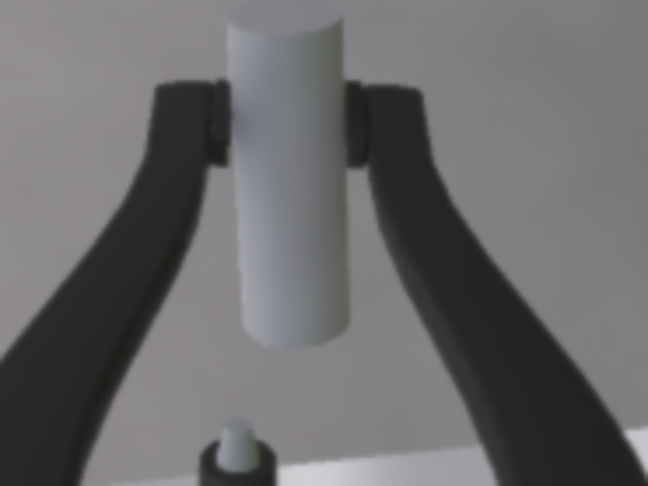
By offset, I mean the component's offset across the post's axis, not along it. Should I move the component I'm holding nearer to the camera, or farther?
I should move it nearer.

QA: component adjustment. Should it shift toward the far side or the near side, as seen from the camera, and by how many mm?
Near side, 7 mm

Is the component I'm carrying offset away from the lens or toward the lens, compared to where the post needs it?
It's offset away from the lens.

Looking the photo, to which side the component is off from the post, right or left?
Right

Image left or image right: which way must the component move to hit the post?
Image left

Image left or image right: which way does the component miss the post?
Image right

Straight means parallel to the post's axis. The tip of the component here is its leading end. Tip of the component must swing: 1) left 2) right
1
